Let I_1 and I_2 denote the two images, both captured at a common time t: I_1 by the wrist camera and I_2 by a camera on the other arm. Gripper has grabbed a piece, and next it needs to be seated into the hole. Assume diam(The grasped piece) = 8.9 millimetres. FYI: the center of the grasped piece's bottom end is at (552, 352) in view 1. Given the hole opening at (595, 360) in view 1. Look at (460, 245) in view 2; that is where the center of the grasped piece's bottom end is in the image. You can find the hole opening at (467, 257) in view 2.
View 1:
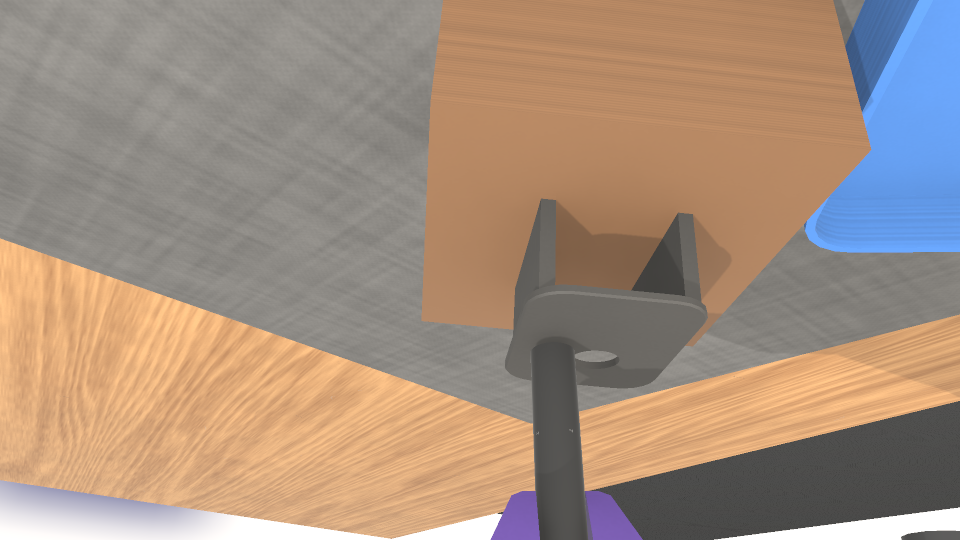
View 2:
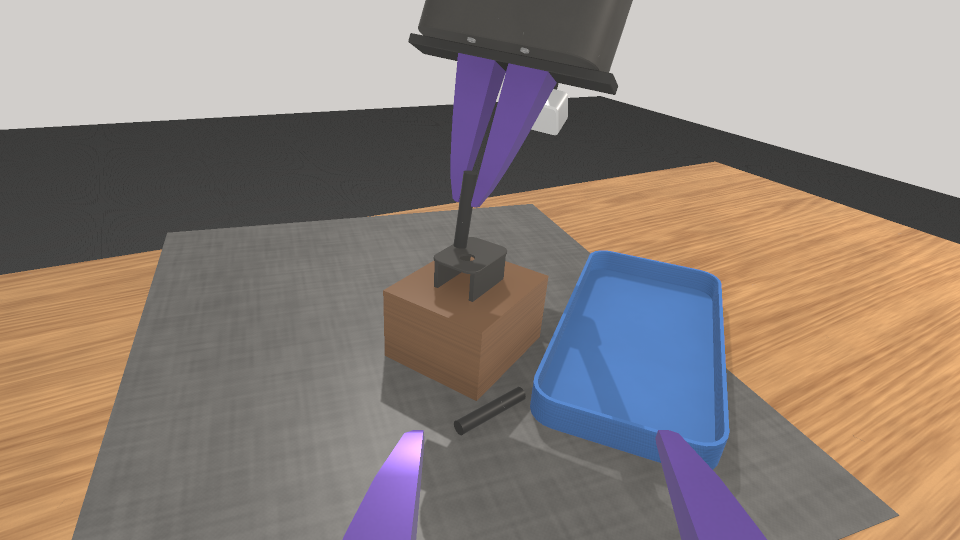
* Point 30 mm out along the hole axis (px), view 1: (597, 504)
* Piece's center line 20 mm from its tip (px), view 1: (557, 448)
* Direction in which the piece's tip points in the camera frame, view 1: [0.01, -0.84, 0.55]
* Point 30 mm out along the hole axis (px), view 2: (469, 213)
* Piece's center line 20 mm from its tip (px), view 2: (464, 217)
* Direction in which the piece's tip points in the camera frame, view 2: [-0.15, 0.89, 0.43]
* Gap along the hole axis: 2 mm
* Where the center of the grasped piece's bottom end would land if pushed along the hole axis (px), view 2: (459, 248)
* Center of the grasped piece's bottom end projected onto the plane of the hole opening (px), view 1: (552, 342)

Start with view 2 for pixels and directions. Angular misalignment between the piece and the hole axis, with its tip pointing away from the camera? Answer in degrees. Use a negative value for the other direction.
-3

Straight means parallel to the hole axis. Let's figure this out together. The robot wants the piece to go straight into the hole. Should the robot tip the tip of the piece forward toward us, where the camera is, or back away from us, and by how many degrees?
Back away from us, 3 degrees.

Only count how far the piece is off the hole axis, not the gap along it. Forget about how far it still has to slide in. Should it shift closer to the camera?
Yes
